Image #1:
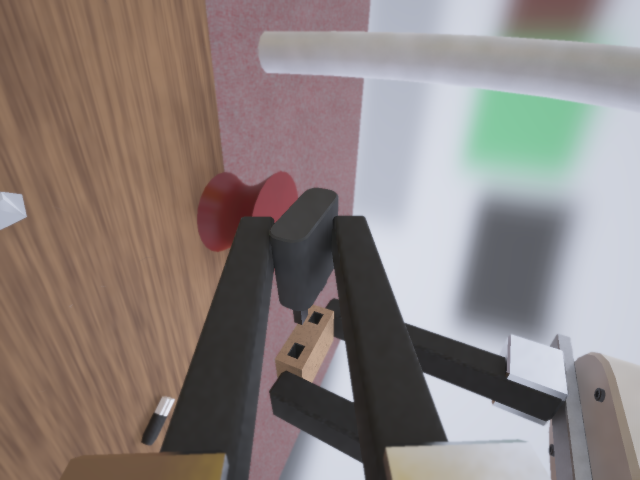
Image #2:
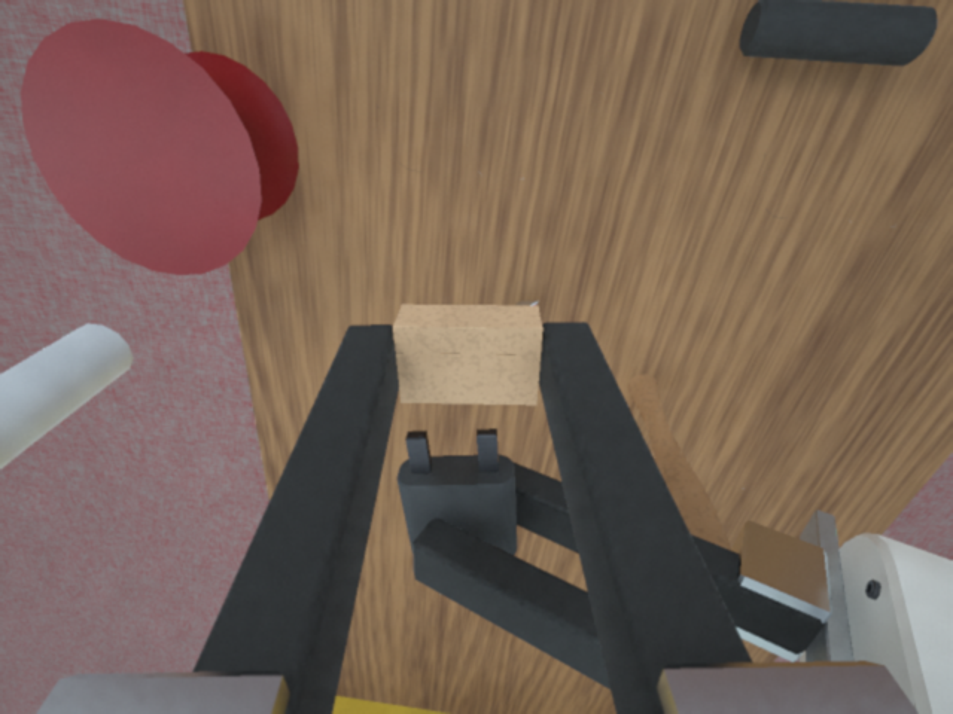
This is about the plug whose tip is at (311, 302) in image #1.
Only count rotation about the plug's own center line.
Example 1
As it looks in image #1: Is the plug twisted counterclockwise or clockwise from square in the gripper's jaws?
clockwise
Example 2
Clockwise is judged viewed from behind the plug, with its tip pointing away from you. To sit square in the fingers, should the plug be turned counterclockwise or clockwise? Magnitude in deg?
counterclockwise, 26.3°
